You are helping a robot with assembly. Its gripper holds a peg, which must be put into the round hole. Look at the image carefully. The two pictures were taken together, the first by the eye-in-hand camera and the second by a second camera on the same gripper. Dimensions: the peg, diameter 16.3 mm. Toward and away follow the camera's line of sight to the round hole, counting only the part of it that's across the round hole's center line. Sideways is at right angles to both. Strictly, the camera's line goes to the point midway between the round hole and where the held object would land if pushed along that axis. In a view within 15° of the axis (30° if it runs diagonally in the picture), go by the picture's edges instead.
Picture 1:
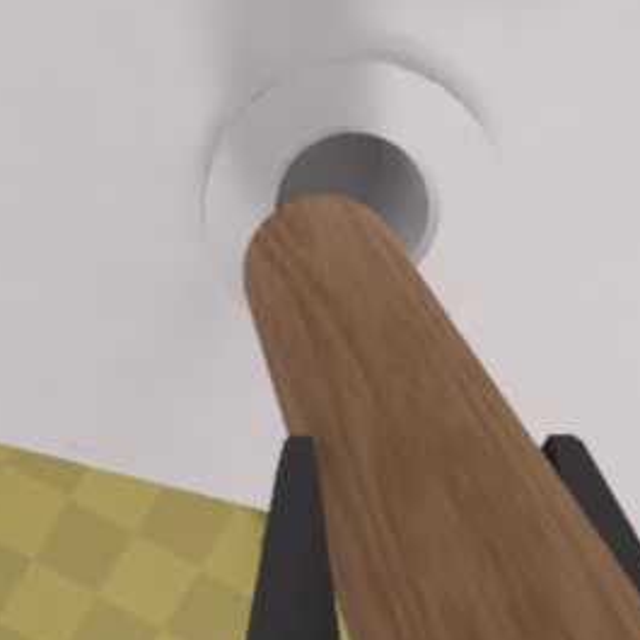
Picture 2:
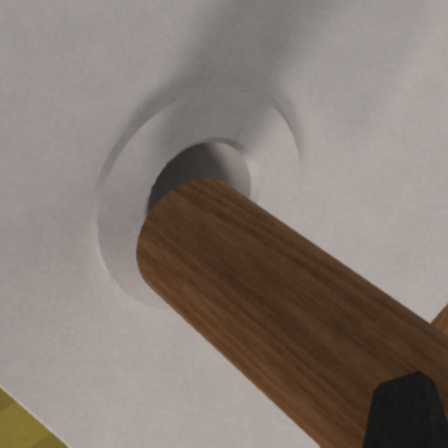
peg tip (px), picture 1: x=322, y=273
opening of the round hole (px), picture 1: x=354, y=210
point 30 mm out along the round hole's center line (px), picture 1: x=418, y=310
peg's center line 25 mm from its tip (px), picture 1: x=369, y=371
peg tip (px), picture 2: x=193, y=238
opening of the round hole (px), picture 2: x=204, y=201
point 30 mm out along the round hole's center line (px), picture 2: x=342, y=302
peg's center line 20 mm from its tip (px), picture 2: x=283, y=311
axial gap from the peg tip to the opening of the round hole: 7.5 mm
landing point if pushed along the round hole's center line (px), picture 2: x=164, y=215
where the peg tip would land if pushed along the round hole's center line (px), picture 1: x=311, y=250
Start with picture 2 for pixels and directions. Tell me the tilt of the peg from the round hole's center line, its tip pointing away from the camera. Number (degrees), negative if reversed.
0
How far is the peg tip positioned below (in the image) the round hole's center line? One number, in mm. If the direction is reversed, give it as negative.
4.7
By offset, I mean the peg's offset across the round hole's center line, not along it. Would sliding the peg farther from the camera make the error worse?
No
